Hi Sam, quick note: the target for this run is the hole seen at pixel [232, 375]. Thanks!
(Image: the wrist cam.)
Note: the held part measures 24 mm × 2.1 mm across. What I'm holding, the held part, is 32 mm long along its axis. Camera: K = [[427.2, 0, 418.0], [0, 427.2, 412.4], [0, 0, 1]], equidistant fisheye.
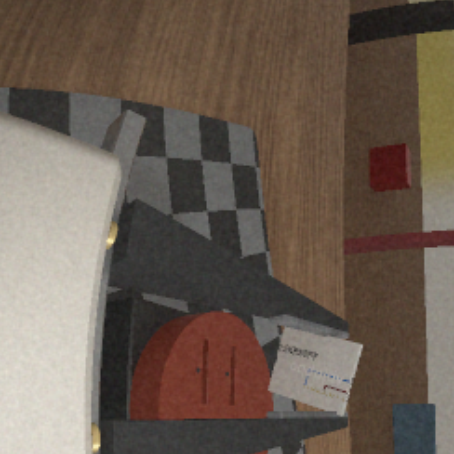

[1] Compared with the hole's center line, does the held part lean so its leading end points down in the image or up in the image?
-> Up
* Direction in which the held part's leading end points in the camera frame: [-0.91, -0.28, 0.32]
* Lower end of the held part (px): [277, 358]
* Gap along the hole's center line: 31 mm
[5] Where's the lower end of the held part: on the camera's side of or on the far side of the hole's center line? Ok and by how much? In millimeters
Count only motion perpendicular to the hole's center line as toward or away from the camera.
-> 15 mm to the camera's side
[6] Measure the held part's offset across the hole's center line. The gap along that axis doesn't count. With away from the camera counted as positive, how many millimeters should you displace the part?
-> 15 mm
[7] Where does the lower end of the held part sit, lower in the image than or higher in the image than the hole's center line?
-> Higher
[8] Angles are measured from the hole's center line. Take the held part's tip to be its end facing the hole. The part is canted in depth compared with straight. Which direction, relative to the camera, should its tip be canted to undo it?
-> Toward the camera
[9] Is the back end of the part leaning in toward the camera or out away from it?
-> toward
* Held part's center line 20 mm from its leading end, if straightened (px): [328, 355]
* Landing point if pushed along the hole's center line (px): [210, 362]
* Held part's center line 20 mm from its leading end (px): [322, 371]
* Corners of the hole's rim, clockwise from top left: [231, 345], [236, 346], [234, 404], [230, 404]
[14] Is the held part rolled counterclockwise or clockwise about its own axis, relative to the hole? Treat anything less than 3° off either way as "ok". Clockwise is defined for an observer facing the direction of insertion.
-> ok
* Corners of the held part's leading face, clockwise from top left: [284, 325], [288, 326], [271, 390], [267, 390]
